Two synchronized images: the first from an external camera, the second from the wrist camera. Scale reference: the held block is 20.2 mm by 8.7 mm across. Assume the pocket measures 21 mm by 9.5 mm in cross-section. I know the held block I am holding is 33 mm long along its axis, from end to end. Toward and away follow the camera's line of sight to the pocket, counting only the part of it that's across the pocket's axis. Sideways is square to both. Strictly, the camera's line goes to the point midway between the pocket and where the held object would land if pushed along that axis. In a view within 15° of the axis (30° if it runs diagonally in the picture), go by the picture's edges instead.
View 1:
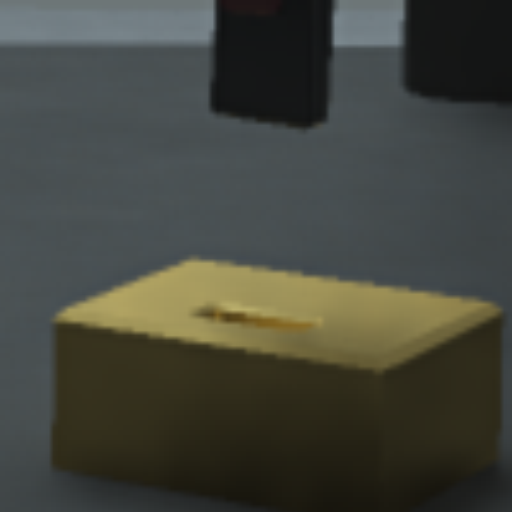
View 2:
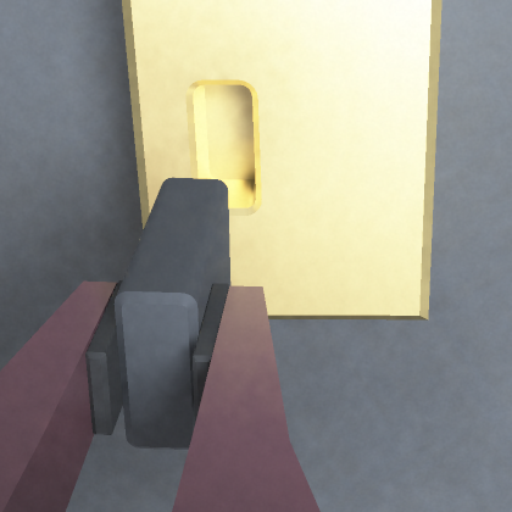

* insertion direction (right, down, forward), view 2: [0.00, -0.46, 0.89]
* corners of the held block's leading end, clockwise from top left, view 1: (213, 114), (232, 108), (323, 123), (304, 130)
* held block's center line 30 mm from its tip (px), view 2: (163, 364)
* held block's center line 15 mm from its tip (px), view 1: (272, 34)
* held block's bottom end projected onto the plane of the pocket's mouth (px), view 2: (225, 159)
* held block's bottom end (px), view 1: (268, 118)
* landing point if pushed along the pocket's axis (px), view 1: (265, 318)
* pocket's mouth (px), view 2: (224, 150)
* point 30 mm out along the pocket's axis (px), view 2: (201, 218)
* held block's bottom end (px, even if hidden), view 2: (198, 245)
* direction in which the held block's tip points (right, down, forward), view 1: [-0.04, 0.99, 0.14]
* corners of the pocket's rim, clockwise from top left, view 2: (191, 86), (251, 86), (256, 210), (199, 210)

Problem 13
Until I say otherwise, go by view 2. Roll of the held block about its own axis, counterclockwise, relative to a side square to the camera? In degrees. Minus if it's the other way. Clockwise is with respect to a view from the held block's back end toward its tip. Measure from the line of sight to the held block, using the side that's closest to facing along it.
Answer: +17
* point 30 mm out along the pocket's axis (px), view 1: (259, 149)

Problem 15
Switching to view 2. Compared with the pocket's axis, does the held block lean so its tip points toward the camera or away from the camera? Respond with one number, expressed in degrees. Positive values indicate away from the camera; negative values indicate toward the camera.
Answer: -2

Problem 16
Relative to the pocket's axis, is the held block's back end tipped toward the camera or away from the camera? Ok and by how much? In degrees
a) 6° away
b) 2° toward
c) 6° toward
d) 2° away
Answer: d

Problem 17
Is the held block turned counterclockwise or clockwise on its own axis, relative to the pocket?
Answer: clockwise

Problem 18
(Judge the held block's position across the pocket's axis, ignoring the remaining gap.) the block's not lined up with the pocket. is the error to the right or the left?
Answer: to the right
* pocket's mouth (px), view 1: (256, 317)

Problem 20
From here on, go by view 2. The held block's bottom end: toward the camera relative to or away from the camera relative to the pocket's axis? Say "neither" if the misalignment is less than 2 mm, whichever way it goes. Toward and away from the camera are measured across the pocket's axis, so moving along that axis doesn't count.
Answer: neither

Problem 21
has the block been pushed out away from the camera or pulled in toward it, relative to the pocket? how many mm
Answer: pushed out away from the camera, 2 mm
